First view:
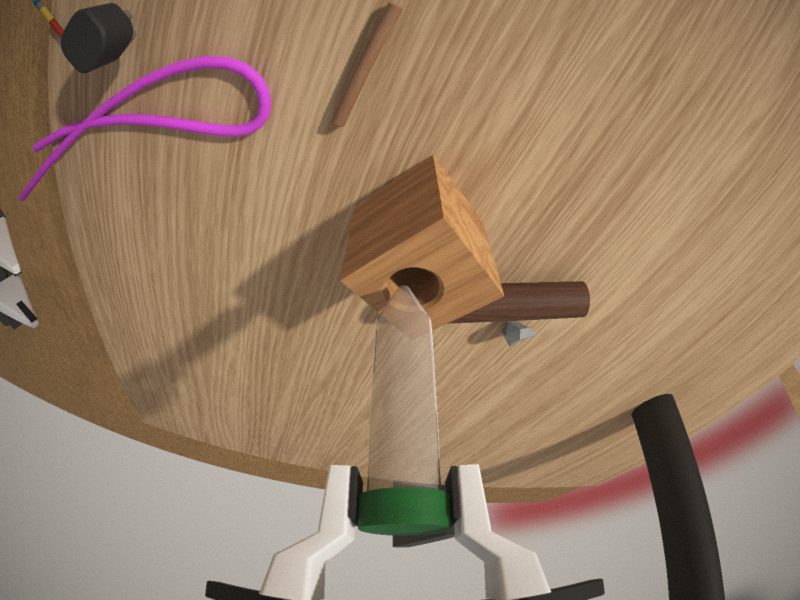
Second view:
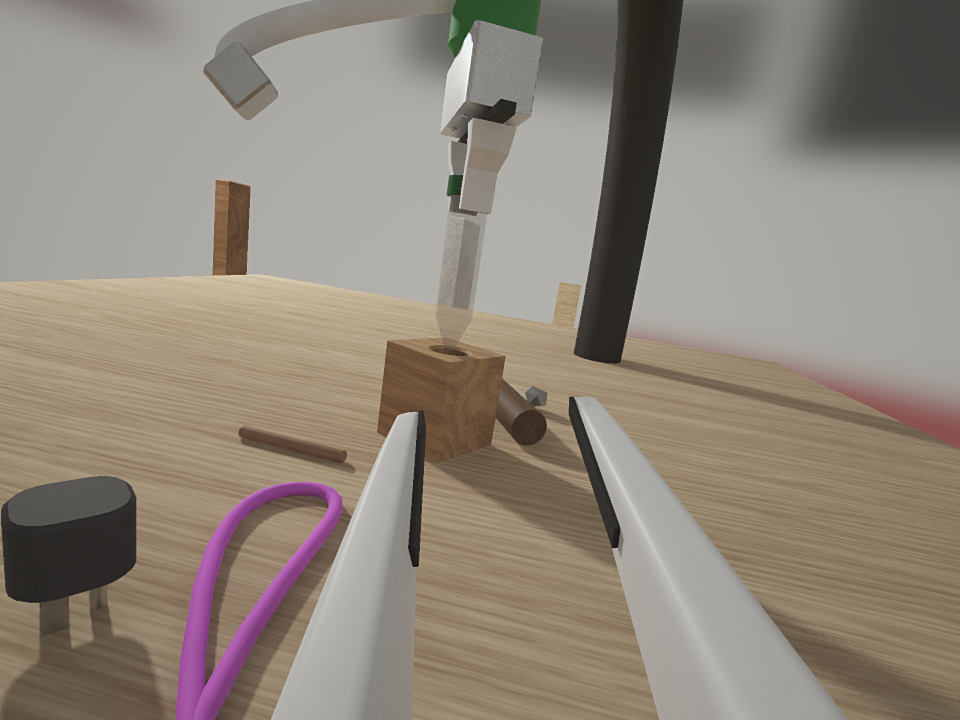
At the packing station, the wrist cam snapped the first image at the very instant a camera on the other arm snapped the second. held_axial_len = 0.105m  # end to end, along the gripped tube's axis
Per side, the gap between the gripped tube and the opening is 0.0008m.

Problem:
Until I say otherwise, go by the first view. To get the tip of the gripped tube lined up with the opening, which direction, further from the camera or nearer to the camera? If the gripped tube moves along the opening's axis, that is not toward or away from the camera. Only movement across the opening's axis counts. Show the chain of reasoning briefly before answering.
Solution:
The first view: tip at (403, 290), opening at (413, 290)
The second view: tip at (448, 348), opening at (450, 350)
Let g be the gap along the axis, d the offset away from the first view's camera, and s the offset to the right in the first view
s ≈ -4.7 mm
In the first view it looks -0.4 mm out along the axis: 0.7 g + 0.71 d + 0.01 s = -0.4
In the second view it looks -1.2 mm across the axis (right is positive): 0.98 d - 0.22 s = -1.2
Solving: g = 1.8 mm, d = -2.3 mm
Final answer: Further

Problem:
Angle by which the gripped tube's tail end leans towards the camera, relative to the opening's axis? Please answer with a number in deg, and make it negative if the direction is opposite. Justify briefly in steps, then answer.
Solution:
If it were straight, the gripped tube would be seen about 44° from end-on
It's seen about 44° from end-on
Its tail end leans 44 - 44 = 0°
Final answer: 0
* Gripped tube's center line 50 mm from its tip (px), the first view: (403, 383)
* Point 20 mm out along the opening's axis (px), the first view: (414, 322)
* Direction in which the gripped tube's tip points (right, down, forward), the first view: [-0.01, -0.72, 0.69]
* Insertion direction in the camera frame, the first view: [-0.01, -0.72, 0.69]
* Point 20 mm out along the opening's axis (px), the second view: (454, 320)
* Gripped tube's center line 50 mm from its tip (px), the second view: (459, 271)
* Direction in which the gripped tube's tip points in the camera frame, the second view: [-0.15, 0.97, 0.21]
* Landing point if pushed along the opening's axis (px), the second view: (448, 351)
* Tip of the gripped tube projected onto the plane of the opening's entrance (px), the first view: (403, 287)

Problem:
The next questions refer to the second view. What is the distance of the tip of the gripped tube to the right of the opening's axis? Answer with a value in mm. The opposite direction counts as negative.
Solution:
-1.2
